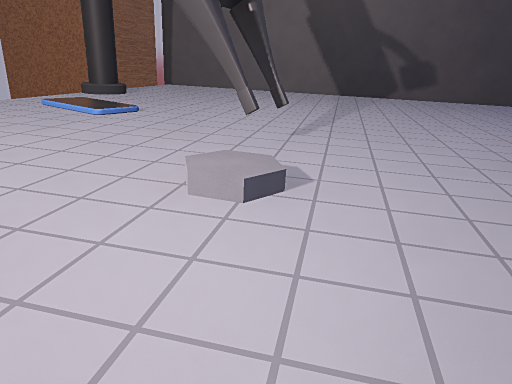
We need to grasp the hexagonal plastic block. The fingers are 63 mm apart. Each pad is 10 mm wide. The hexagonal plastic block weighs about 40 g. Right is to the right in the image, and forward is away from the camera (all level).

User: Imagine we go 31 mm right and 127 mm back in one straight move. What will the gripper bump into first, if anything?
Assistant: Nothing
